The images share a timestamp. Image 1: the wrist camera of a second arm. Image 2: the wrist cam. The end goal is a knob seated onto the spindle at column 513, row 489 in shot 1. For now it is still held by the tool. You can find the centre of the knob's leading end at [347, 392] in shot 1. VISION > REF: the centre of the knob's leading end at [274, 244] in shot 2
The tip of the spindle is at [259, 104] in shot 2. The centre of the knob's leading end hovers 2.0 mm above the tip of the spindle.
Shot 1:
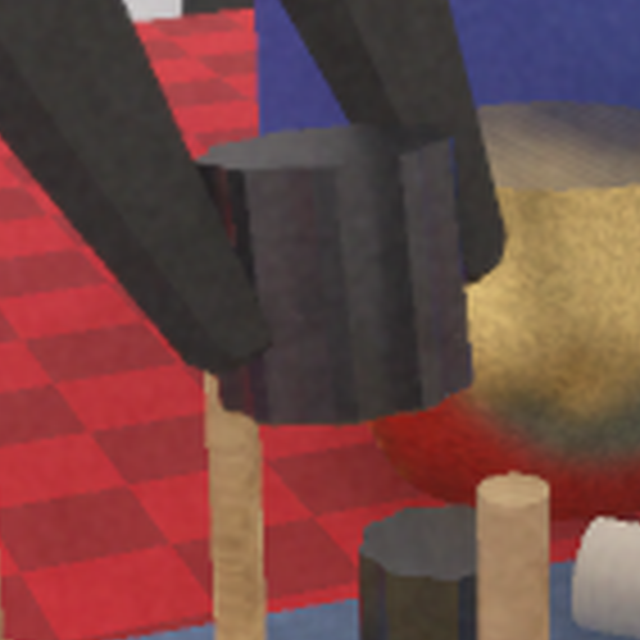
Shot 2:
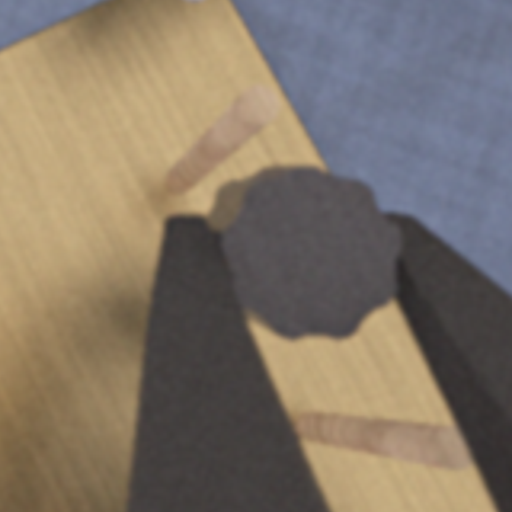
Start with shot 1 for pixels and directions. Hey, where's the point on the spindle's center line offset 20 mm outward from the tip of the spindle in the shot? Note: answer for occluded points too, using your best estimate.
[515, 228]
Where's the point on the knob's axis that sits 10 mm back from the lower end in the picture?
[334, 266]
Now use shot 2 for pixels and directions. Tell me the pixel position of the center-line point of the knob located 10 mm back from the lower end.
[292, 248]
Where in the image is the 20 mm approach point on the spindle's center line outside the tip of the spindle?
[296, 69]
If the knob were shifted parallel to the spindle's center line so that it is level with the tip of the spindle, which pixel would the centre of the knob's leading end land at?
[270, 245]
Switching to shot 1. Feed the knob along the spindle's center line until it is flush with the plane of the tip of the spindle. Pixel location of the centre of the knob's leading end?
[347, 416]
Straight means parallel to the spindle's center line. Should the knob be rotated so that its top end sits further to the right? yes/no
yes
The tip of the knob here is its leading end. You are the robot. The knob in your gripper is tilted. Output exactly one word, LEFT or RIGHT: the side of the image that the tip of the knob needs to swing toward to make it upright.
LEFT
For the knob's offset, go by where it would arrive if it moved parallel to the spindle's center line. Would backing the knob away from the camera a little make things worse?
Yes
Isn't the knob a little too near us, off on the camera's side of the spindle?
No
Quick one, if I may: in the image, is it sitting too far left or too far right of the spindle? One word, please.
left
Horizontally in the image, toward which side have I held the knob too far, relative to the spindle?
The left.
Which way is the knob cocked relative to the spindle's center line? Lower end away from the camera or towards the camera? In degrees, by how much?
8° towards
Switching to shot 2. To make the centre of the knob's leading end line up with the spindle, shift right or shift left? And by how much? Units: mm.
0.2 mm left
